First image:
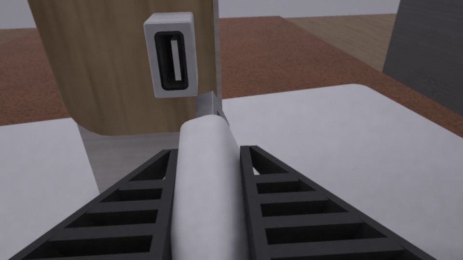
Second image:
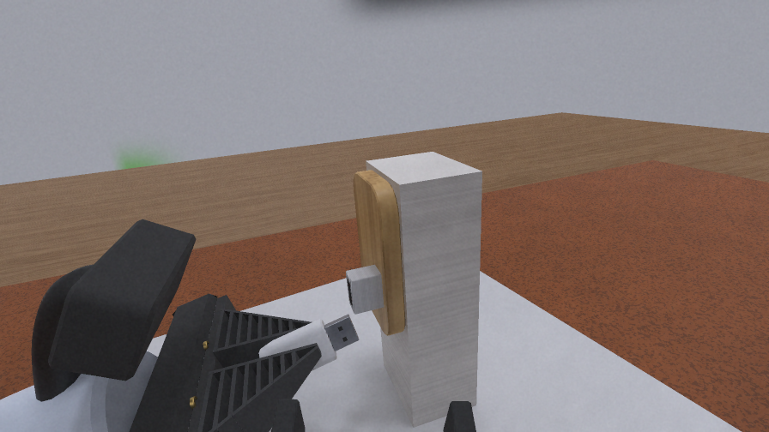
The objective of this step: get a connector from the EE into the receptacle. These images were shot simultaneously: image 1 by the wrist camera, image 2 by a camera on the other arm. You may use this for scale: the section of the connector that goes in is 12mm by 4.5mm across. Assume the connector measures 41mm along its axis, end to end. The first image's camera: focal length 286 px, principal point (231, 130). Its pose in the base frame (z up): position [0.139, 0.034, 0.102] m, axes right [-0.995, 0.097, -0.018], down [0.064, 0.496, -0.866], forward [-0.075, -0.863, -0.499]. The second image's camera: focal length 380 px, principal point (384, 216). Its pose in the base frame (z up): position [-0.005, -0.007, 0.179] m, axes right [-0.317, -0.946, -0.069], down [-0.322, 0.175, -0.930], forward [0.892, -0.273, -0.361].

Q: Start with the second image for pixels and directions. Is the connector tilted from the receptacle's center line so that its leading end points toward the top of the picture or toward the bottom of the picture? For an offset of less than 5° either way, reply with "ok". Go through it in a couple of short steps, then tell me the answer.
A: Leading end at (353, 326)
10 mm back along its center line: (333, 336)
If it were straight, that would be at (332, 332)
The difference has a component of 4.2 px toward the bottom of the picture
At about 2.29 px/mm, that's 4.2 / 2.29 = 1.8 mm
Its back end leans asin(1.8 / 10) = 10° that way, so its leading end points toward the top of the picture
Final answer: Up
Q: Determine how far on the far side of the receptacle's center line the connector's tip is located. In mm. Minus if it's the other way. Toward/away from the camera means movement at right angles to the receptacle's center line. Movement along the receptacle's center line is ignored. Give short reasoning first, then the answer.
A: The second image: leading end at (353, 326), receptacle at (349, 292)
The first image: leading end at (213, 110), receptacle at (172, 62)
Let g be the gap along the axis, d the offset away from the second image's camera, and s the offset downward in the second image
s ≈ 15.4 mm
In the second image it looks 1.4 mm out along the axis: 0.99 g + 0.15 d - 0.01 s = 1.4
In the first image it looks 8.3 mm out along the axis: 0.3 g + 0.8 d + 0.52 s = 8.3
Solving: g = 1.6 mm, d = -0.2 mm
Final answer: -0.2
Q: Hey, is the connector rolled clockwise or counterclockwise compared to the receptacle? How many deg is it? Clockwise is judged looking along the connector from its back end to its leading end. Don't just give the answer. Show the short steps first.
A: Across its leading end, its midline runs from (348, 315) to (359, 338)
Matched to the receptacle, that would run from (349, 317) to (358, 336)
So it's rolled about 19° counterclockwise
Final answer: Counterclockwise, 19°
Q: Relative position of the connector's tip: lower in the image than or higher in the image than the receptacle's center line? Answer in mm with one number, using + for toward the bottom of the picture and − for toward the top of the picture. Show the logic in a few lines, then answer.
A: Leading end at (353, 326), receptacle at (349, 292)
Gap along the axis ≈ 1.6 mm
Pushed straight in, it lands at (357, 326)
Its miss has a component of 34.1 px toward the bottom of the picture
Scale that way ≈ 2.21 px/mm
Offset = 34.1 / 2.21 = 15.4 mm
Final answer: 15.4
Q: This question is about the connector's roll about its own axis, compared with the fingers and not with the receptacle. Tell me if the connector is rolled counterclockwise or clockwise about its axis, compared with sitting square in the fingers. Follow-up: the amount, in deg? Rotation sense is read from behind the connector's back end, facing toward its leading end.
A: Counterclockwise, 19°
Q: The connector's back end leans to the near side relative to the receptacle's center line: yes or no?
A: No
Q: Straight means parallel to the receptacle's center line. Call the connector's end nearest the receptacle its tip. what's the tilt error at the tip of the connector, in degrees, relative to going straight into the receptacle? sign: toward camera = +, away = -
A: +10°
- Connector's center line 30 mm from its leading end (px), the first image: (216, 218)
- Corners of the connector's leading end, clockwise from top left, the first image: (195, 95), (213, 90), (229, 124), (213, 128)
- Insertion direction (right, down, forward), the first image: [-0.10, -0.50, 0.86]
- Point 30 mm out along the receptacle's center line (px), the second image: (284, 308)
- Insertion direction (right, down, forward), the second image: [0.95, -0.18, 0.27]
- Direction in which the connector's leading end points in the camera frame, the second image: [0.91, -0.39, 0.14]
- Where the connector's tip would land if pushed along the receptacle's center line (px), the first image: (213, 107)
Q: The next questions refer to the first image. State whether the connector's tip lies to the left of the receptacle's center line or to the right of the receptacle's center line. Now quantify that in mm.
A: Right, 10.6 mm
